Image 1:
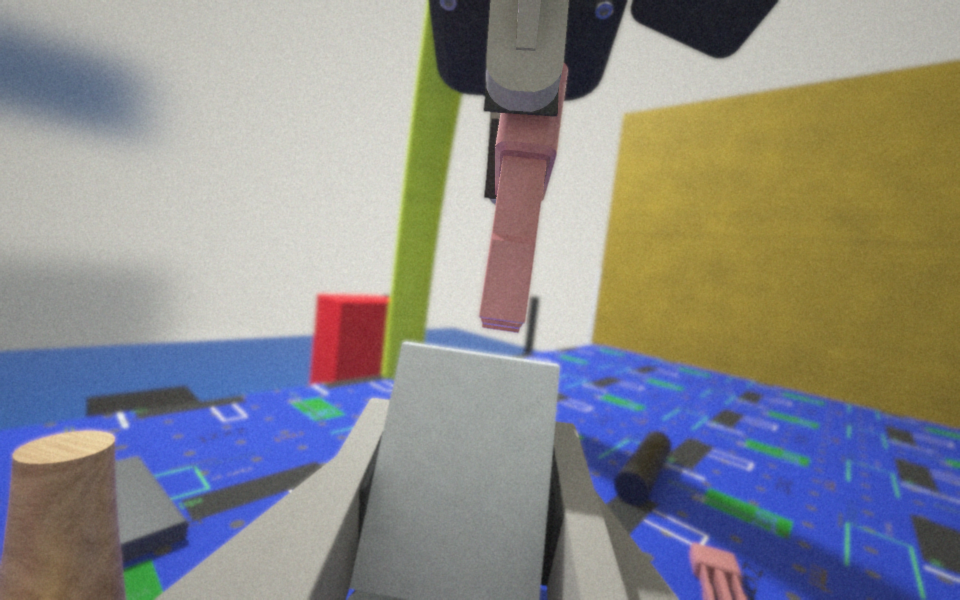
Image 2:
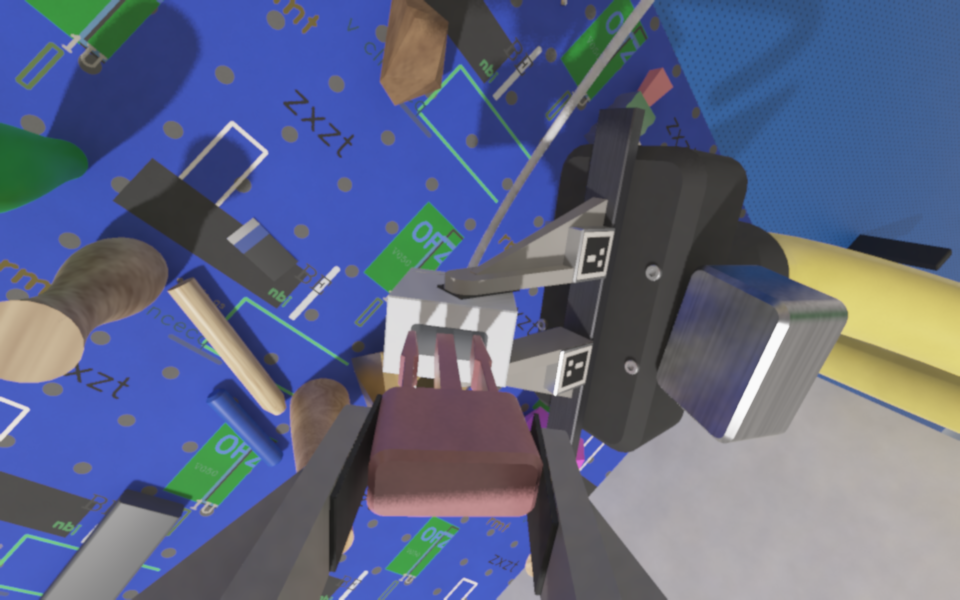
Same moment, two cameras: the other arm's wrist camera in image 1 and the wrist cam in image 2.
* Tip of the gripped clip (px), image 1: [501, 325]
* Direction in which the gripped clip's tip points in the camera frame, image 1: [-0.15, 0.97, -0.17]
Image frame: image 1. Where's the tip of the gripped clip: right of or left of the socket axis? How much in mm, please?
2 mm right
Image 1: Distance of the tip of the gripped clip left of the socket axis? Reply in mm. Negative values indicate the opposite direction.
-2
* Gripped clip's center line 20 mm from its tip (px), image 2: [447, 390]
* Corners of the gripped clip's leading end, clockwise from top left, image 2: [407, 330], [480, 335], [476, 364], [405, 360]
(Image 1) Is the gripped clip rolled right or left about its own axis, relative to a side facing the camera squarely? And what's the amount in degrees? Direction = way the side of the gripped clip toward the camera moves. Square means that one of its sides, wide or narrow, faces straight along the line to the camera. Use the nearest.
0°
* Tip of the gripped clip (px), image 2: [443, 347]
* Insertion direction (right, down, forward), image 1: [-0.15, 0.94, -0.31]
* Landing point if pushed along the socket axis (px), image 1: [494, 372]
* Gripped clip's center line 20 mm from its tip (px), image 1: [516, 220]
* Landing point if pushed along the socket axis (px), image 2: [446, 334]
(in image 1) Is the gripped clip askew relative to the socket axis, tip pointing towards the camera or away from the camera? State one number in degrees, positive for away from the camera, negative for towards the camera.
+8
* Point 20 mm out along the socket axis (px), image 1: [497, 263]
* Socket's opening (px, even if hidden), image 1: [481, 370]
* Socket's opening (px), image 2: [448, 343]
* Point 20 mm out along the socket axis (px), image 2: [439, 379]
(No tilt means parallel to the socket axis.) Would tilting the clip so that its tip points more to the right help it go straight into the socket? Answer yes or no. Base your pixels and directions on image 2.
yes
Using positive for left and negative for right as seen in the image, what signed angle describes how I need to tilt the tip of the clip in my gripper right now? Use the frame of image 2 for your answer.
-8°
